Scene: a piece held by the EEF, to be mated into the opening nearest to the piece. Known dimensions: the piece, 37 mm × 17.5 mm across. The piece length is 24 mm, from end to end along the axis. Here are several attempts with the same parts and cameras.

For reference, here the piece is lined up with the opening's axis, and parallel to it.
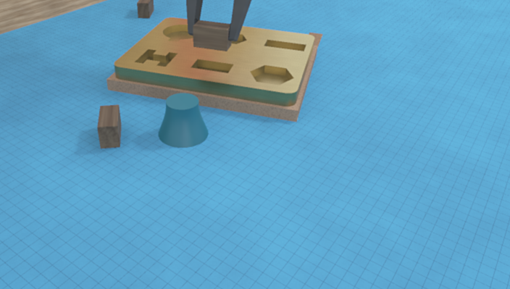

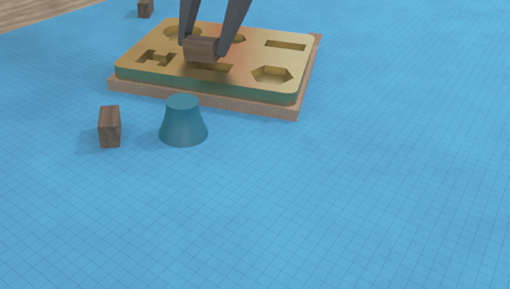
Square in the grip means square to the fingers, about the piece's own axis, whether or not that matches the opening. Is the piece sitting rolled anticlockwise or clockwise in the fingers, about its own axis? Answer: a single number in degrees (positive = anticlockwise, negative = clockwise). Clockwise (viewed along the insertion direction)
0
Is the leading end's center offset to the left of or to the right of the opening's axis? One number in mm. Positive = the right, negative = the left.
-11
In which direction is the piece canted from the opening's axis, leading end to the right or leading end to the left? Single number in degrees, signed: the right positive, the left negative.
6
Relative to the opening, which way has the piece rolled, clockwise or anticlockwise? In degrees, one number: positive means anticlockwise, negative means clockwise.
-9
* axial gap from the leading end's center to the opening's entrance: 2 mm

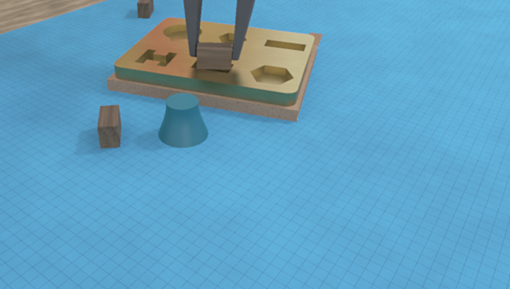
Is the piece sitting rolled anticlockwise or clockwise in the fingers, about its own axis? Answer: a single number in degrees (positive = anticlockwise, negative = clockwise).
8
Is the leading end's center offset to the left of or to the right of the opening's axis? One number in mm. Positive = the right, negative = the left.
2
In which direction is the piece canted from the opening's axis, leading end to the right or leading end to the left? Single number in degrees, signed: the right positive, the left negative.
0
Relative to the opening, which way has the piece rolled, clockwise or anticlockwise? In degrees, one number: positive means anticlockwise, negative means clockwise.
15
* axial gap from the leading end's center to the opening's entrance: 0 mm

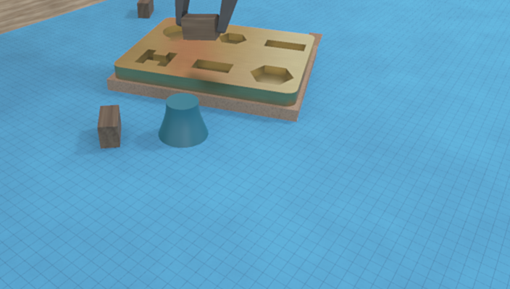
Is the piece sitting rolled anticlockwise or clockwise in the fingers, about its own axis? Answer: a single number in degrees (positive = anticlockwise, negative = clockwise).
0
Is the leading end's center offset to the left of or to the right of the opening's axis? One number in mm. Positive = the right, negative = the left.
-11
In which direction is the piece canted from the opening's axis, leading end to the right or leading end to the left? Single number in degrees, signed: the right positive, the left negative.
6
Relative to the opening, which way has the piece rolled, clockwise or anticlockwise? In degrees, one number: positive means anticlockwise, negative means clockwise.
0
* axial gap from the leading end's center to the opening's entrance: 26 mm

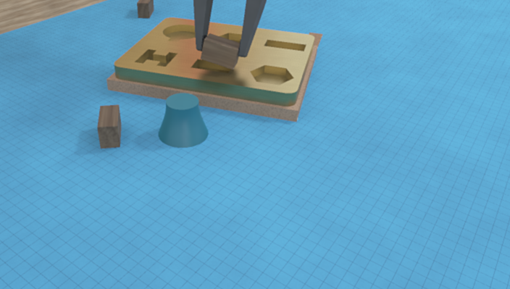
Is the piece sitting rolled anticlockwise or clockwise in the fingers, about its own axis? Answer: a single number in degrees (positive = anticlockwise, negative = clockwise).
0
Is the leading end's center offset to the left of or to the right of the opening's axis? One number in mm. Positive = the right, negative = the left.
7
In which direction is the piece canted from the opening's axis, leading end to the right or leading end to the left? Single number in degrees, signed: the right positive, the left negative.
-10
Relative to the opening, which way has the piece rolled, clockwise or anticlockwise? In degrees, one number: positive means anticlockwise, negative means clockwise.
0
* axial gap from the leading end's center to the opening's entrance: 7 mm

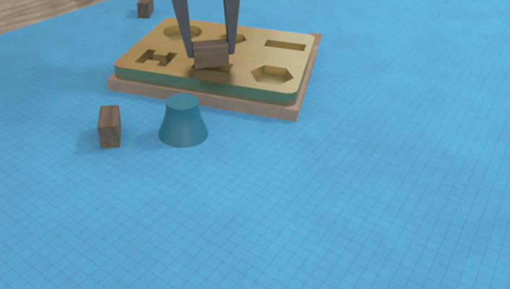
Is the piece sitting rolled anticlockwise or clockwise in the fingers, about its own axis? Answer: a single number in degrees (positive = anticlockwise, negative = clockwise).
0
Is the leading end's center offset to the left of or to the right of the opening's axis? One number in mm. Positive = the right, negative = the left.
-1
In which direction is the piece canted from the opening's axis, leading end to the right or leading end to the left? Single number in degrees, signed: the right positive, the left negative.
4
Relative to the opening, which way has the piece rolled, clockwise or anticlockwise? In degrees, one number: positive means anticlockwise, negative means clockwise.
23
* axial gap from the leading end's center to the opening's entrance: 2 mm

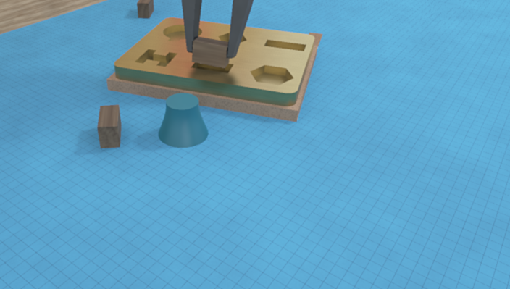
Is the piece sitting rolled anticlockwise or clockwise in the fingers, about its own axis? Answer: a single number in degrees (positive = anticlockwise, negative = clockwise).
0
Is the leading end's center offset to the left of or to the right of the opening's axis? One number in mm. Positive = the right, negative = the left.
-2
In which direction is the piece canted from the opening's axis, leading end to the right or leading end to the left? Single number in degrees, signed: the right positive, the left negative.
-5
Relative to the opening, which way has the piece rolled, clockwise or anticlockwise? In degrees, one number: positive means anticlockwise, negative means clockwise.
0
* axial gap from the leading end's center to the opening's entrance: 4 mm

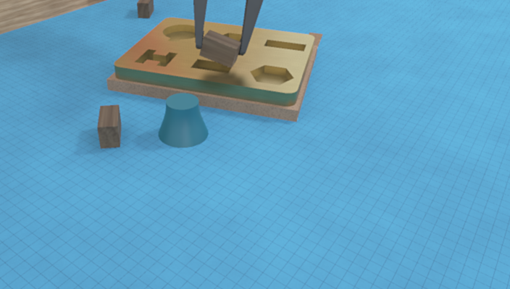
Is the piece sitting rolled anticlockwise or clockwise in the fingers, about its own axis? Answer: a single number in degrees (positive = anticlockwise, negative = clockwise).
-18
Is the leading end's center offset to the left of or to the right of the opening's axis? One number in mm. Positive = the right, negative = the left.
6
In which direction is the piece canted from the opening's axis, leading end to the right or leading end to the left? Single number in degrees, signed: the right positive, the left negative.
-12
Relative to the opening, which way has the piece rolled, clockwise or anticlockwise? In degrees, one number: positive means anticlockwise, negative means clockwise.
-2
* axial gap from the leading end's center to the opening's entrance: 11 mm
